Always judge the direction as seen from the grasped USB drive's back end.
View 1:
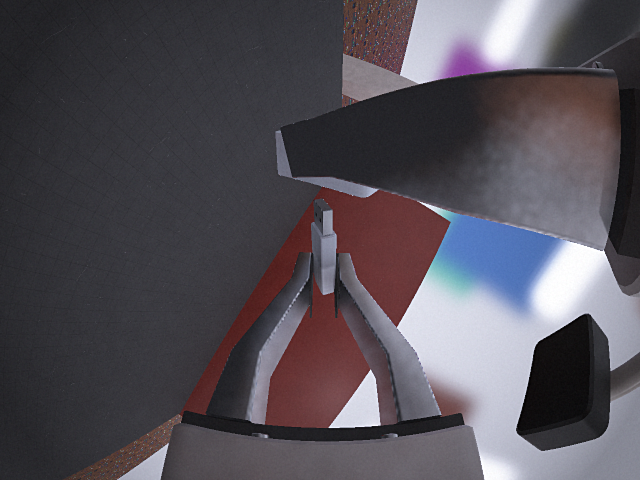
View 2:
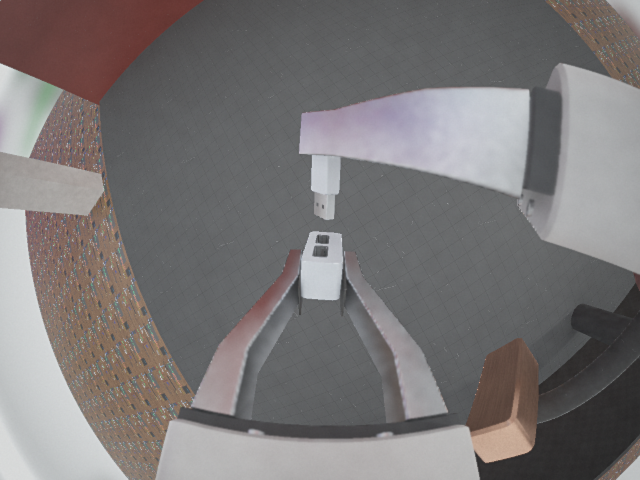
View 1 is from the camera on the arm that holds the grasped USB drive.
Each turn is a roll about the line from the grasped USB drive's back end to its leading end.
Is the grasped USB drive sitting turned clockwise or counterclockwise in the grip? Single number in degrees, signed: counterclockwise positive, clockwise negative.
-21
